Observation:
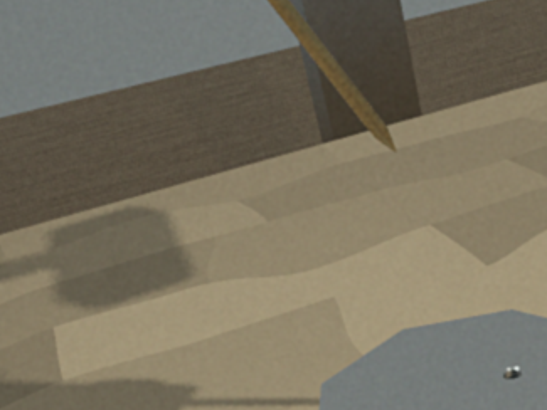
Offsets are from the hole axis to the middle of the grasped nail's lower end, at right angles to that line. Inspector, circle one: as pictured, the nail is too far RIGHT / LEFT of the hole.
Left
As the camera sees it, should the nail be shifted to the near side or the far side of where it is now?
the near side
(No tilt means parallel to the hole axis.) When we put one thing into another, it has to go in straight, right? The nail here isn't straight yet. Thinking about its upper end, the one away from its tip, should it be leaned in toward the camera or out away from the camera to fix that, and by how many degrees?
Out away from the camera, 4.3 degrees.
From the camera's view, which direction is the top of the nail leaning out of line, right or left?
Left
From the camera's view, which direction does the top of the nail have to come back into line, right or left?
Right
